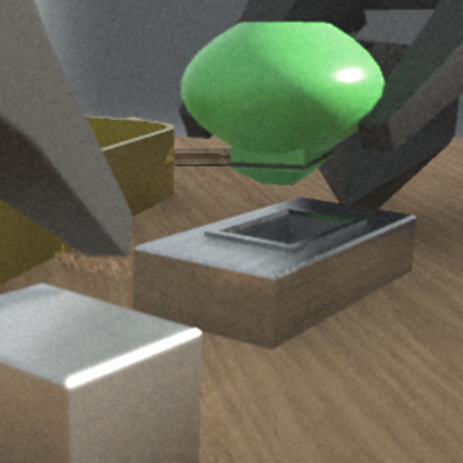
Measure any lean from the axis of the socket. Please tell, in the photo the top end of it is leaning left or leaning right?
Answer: left
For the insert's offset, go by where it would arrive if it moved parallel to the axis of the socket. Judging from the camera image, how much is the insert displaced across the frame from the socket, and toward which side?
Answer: 1 mm toward the left
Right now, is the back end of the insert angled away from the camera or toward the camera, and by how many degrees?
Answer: Away from the camera, 2 degrees
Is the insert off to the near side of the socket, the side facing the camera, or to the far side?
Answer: near
